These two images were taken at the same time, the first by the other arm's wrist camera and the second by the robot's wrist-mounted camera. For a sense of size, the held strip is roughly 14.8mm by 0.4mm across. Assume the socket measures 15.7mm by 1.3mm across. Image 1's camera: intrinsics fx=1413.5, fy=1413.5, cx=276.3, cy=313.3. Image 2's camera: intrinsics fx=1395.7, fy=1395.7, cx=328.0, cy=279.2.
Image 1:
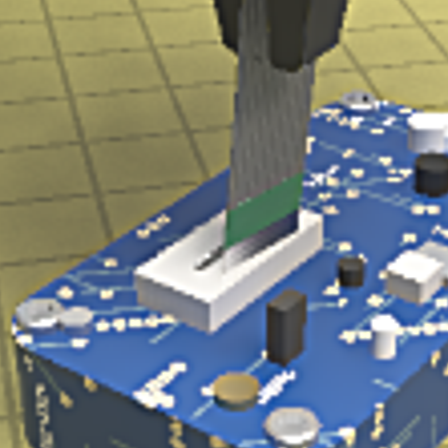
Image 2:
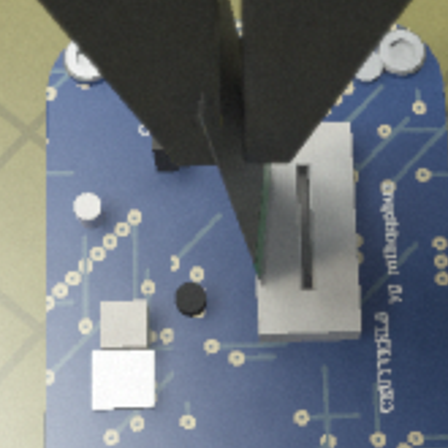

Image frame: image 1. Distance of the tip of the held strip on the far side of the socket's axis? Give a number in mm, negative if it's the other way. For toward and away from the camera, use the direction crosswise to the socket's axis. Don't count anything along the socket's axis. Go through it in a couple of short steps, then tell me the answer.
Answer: Image 1: bottom at (260, 251), socket at (232, 243)
Image 2: bottom at (268, 227), socket at (305, 225)
Let g be the gap along the axis, d the offset away from image 1's camera, and s the offset to the right in image 1
s ≈ 3.8 mm
In image 1 it looks -1.2 mm out along the axis: 0.85 g + 0.52 d - 0.01 s = -1.2
In image 2 it looks -0.8 mm out along the axis: 0.29 g - 0.66 d - 0.69 s = -0.8
Solving: g = 0.3 mm, d = -2.6 mm
Answer: -2.6
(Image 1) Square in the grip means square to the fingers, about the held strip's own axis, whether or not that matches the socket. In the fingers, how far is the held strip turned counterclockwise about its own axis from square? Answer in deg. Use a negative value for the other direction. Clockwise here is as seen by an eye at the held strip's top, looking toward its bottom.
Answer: -7
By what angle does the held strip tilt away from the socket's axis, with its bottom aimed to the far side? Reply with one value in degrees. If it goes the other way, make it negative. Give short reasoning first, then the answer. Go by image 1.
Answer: If it were straight, the held strip would be seen about 58° from end-on
It's seen about 54° from end-on
Its top leans 58 - 54 = 4° to the near side, so its bottom points to the far side
Answer: 4
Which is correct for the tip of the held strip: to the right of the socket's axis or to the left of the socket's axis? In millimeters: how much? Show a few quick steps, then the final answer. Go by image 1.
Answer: Bottom at (260, 251), socket at (232, 243)
Gap along the axis ≈ 0.2 mm
Pushed straight in, it lands at (260, 253)
Its miss has a component of 28.0 px right
Scale that way ≈ 7.37 px/mm
Offset = 28.0 / 7.37 = 3.8 mm
Answer: right, 3.8 mm
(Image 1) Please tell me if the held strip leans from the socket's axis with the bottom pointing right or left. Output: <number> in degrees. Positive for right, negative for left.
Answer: -4
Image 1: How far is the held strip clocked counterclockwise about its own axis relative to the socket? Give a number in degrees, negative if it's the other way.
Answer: -7
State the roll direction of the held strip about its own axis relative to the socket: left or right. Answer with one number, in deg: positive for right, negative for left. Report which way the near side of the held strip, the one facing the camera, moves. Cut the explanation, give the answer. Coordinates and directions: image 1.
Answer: -7
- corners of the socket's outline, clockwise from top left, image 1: (193, 266), (261, 218), (269, 221), (201, 269)
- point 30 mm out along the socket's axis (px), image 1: (230, 37)
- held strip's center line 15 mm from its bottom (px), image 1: (269, 157)
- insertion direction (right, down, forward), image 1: [-0.01, 0.83, 0.56]
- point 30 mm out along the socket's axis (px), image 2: (317, 140)
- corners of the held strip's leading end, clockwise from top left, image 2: (271, 171), (274, 172), (264, 284), (261, 284)
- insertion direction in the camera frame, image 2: [-0.06, 0.25, 0.97]
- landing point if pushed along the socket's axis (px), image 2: (267, 227)
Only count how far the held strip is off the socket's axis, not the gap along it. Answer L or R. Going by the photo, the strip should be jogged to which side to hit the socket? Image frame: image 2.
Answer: R
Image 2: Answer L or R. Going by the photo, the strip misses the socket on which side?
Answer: L
